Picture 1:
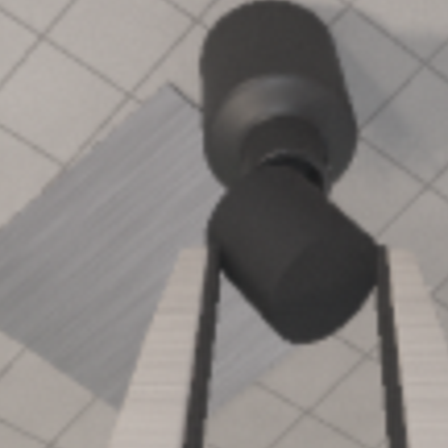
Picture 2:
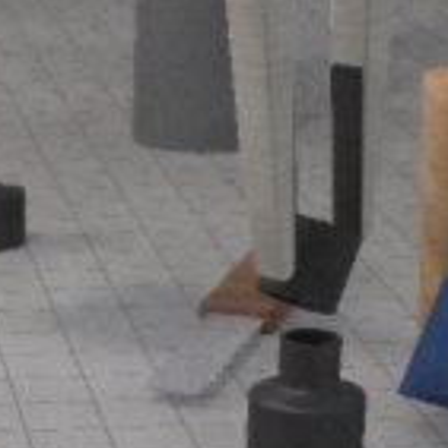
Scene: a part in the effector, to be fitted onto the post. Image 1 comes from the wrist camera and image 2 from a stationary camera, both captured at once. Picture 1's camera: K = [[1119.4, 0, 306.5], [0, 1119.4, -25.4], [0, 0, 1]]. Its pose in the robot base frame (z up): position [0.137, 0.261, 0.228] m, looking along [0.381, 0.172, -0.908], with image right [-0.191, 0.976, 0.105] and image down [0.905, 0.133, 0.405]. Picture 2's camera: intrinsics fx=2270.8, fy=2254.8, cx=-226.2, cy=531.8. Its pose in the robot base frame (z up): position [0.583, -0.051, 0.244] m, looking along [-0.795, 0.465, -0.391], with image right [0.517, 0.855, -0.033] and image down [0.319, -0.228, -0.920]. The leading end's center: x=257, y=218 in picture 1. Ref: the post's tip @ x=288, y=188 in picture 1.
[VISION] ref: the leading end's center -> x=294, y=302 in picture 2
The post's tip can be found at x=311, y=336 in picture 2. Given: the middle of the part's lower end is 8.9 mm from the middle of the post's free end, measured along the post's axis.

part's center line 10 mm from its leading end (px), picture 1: x=295, y=256
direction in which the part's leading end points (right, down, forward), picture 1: [-0.56, -0.36, 0.75]
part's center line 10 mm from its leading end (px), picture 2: x=310, y=259
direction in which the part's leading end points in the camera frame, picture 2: [-0.34, 0.94, 0.08]
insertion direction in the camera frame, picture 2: [0.03, 0.92, 0.39]
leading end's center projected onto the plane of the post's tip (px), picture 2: x=292, y=341
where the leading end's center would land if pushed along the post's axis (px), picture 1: x=254, y=183

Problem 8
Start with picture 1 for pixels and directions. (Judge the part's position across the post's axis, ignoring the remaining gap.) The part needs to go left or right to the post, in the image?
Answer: Right

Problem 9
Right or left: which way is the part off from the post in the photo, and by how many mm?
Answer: Left, 5.2 mm

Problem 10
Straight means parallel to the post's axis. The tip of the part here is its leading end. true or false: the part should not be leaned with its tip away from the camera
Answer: false

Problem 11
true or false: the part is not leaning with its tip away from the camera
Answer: true

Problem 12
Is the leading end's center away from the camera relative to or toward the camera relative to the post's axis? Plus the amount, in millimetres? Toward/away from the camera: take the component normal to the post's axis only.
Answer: 1.7 mm toward

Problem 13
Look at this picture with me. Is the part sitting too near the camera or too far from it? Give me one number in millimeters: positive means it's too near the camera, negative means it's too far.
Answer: +1.7 mm

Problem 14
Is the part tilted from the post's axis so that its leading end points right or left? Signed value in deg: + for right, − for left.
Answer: -28

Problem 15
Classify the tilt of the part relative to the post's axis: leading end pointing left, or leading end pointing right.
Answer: left
